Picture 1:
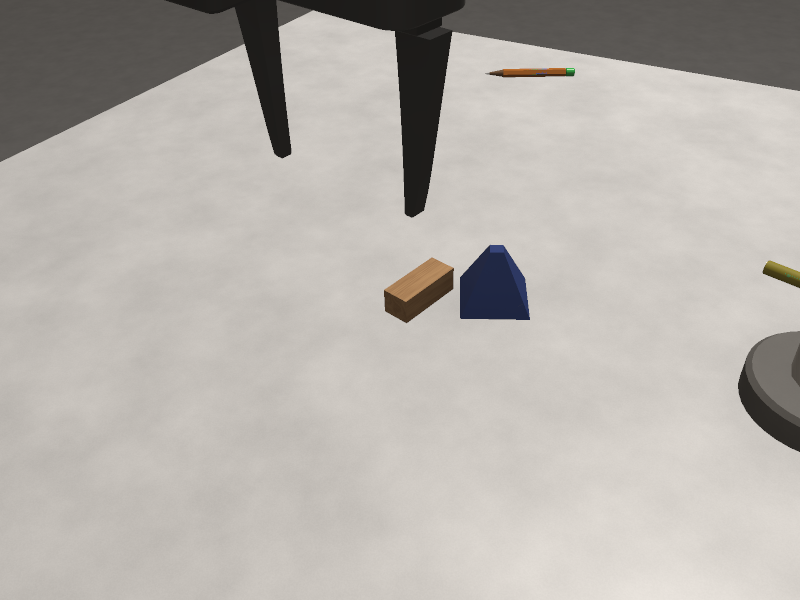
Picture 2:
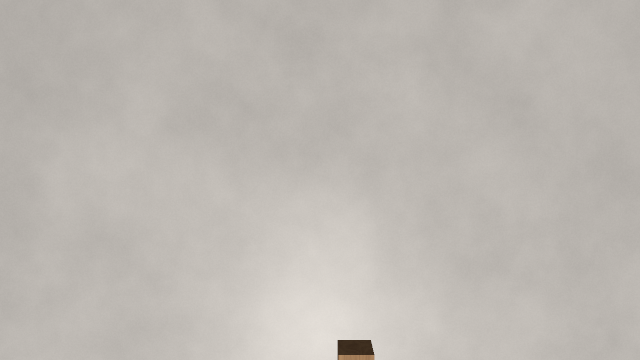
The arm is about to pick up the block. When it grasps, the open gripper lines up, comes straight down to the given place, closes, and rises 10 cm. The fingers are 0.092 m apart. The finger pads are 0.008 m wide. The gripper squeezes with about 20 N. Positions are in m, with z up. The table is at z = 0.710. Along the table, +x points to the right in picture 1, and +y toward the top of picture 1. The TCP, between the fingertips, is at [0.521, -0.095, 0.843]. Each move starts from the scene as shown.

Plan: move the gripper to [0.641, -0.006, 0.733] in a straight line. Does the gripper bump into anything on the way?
No.

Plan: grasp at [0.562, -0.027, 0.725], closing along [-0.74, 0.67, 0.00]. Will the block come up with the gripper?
Yes.

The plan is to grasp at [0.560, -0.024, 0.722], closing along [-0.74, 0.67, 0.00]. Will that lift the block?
Yes

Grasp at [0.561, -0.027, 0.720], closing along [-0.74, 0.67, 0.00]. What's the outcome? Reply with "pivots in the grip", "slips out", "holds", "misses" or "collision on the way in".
holds

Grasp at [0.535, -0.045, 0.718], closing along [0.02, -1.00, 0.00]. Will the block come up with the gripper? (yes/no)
no

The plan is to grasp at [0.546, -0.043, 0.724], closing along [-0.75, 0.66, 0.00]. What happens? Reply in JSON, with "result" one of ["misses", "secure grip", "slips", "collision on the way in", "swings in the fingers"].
{"result": "secure grip"}
